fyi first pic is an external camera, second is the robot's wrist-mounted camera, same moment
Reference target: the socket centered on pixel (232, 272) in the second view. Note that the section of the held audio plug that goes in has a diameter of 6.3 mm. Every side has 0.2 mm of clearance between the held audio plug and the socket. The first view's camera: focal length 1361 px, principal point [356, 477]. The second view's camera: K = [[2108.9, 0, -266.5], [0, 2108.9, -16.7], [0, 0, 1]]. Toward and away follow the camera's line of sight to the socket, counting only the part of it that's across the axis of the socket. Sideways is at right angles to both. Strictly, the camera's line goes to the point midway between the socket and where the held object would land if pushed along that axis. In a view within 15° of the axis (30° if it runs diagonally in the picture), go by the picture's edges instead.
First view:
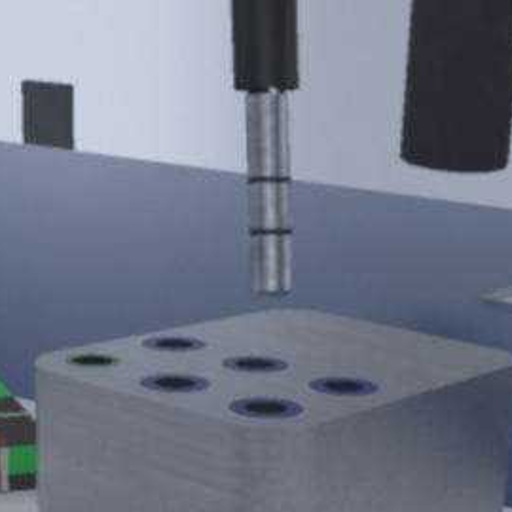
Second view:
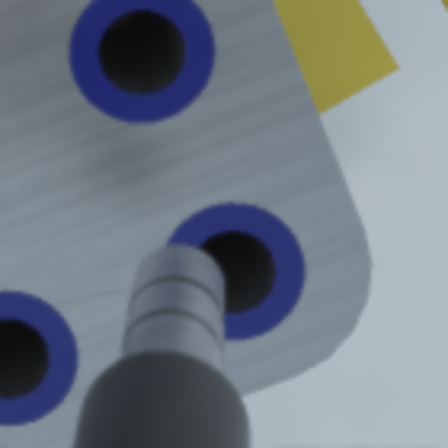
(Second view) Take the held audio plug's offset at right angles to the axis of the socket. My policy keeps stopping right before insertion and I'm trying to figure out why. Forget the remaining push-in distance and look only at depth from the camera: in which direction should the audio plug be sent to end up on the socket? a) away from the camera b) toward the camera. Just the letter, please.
a
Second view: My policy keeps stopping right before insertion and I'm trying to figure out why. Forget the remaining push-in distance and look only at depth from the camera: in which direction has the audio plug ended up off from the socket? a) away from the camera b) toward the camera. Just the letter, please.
b
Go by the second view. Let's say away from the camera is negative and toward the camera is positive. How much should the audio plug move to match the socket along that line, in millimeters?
-5.9 mm
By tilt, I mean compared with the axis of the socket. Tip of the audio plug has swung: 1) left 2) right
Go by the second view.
2
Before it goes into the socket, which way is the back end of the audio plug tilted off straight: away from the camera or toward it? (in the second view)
The back end is tilted 4.2° toward the camera.
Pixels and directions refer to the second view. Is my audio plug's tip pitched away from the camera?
Yes.
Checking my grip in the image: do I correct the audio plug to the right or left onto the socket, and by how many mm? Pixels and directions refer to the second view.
Right, 3.9 mm
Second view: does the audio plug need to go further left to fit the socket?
no
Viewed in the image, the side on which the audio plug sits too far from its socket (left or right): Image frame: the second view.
Left
